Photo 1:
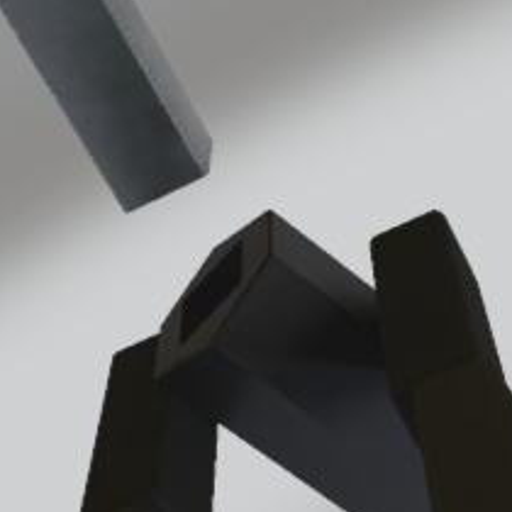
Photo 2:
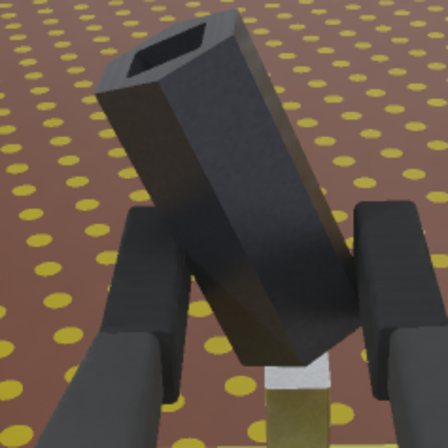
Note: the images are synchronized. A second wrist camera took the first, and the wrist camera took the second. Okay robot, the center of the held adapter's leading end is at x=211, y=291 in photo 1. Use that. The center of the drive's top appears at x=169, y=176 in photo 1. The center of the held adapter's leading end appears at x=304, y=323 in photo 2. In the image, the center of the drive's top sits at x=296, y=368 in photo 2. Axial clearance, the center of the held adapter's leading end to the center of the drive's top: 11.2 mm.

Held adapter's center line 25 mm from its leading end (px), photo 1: x=392, y=424
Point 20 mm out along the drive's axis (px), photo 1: x=260, y=330
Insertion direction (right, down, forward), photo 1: [-0.45, -0.79, -0.41]
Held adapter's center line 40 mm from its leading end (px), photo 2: x=177, y=70
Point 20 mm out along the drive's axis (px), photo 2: x=295, y=250
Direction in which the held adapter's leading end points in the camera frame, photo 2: [0.41, 0.81, 0.41]
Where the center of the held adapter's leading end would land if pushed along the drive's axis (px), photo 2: x=304, y=389
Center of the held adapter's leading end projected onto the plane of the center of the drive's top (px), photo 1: x=157, y=200

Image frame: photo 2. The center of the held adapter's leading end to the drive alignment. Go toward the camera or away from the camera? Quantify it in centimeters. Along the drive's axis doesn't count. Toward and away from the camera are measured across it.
Away, 0.5 cm

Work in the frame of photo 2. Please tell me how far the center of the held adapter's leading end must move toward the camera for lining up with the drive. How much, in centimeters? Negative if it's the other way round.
-0.5

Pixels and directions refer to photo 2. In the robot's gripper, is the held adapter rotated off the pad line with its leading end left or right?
Right

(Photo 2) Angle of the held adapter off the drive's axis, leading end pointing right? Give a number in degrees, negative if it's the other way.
23
